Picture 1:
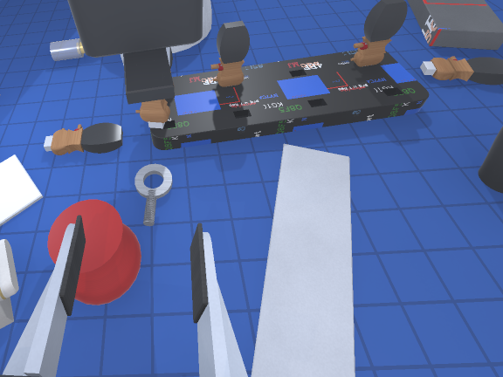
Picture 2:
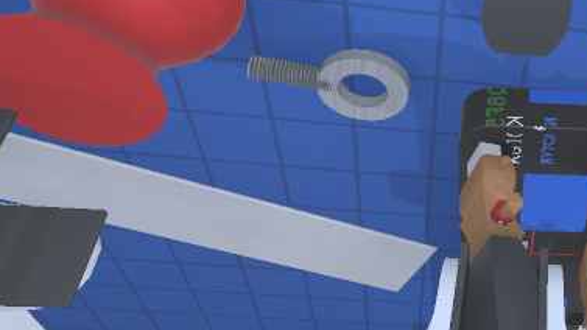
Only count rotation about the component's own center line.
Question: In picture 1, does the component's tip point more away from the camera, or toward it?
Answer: Away
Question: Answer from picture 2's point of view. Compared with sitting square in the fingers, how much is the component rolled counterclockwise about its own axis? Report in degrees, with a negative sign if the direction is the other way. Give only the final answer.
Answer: -20
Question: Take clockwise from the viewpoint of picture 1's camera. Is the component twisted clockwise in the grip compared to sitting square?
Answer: Yes
